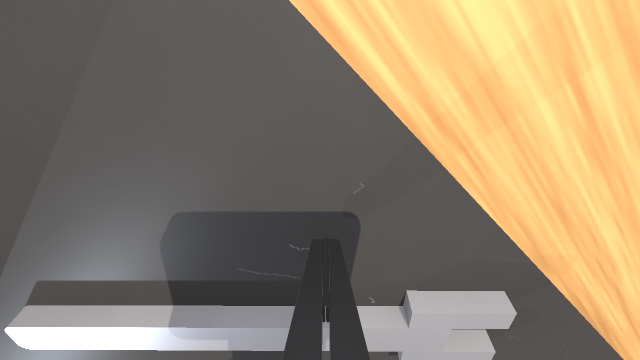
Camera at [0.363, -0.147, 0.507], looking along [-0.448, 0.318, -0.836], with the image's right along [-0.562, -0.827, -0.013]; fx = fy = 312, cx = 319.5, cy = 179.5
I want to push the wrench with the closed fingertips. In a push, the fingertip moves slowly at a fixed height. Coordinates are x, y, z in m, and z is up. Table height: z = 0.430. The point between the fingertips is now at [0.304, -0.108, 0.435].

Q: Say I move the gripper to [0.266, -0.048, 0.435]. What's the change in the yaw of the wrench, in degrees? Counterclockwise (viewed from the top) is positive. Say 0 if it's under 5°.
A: 0

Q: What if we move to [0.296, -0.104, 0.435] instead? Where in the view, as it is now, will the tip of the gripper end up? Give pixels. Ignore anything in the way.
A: [329, 263]

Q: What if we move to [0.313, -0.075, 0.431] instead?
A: [233, 257]

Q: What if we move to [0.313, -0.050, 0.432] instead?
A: [182, 285]
